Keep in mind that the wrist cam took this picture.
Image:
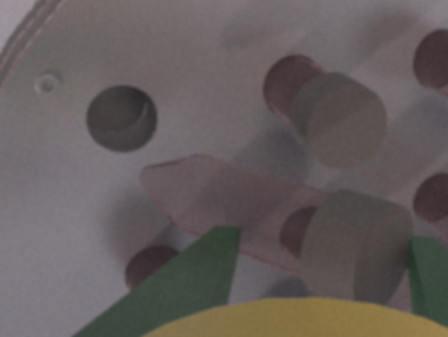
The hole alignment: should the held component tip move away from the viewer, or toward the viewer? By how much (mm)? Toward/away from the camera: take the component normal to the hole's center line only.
4 mm toward
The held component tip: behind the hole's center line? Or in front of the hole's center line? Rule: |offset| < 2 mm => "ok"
behind
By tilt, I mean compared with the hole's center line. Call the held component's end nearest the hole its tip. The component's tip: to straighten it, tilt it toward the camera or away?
Away, by 11°.
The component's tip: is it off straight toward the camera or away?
Toward, by 11°.
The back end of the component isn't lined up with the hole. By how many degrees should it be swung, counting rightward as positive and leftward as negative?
-29°
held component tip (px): (146, 175)
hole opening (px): (123, 119)
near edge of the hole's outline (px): (106, 88)
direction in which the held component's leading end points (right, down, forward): [-0.82, -0.28, 0.49]
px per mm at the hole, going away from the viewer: 4.1
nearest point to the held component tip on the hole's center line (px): (143, 157)
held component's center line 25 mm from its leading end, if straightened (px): (172, 225)
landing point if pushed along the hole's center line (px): (125, 136)
